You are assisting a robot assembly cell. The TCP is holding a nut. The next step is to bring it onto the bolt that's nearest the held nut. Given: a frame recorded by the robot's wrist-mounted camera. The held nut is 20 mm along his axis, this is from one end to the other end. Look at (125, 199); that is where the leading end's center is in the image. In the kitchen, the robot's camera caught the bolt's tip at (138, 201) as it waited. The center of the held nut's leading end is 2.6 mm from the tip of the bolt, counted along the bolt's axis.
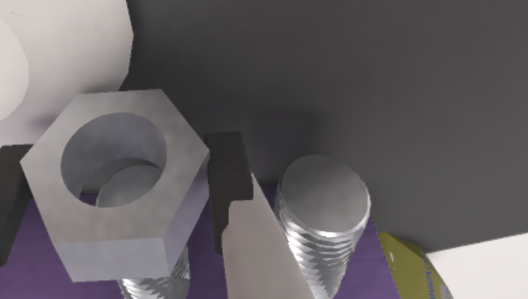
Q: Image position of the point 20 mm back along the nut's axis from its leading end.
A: (114, 156)
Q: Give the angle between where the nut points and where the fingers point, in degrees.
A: 72°
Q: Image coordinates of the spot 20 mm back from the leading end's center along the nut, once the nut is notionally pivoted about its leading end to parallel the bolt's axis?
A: (114, 156)
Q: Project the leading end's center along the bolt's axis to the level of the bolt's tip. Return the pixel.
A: (126, 204)
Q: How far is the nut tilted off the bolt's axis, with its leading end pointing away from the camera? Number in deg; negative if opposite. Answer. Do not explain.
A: 0
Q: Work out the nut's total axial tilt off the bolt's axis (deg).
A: 0°
